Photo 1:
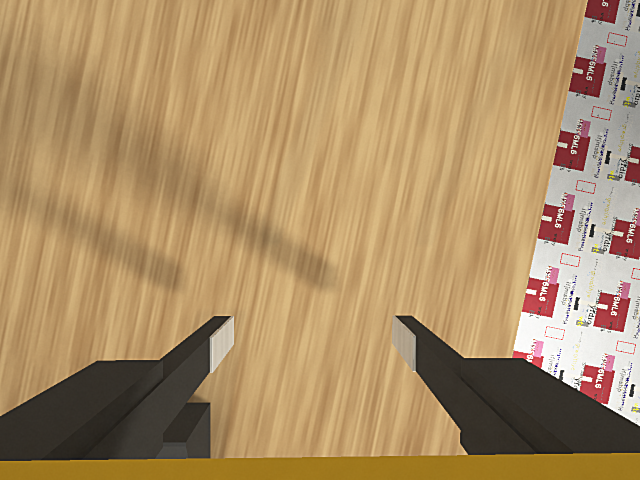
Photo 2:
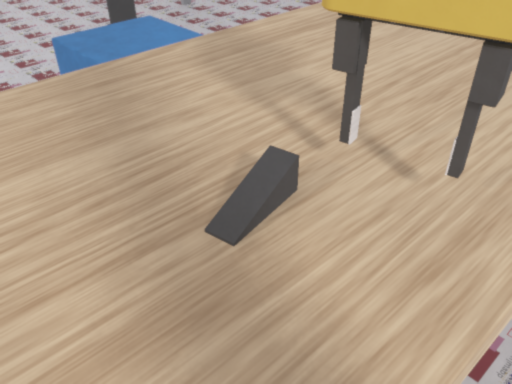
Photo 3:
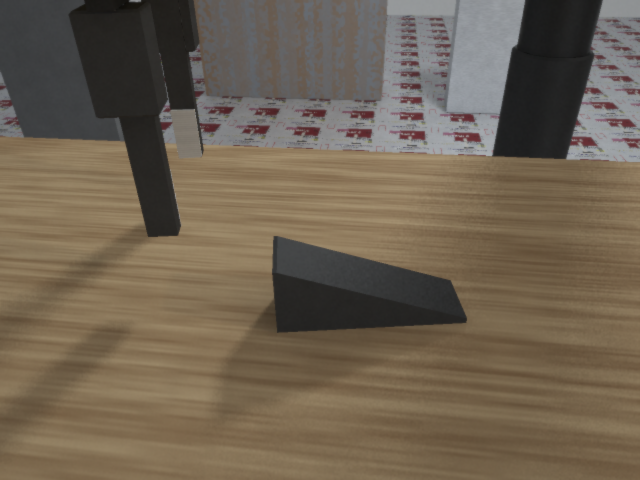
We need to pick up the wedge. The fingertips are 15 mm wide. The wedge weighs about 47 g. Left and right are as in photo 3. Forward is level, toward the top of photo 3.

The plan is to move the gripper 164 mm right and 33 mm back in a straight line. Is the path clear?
No.
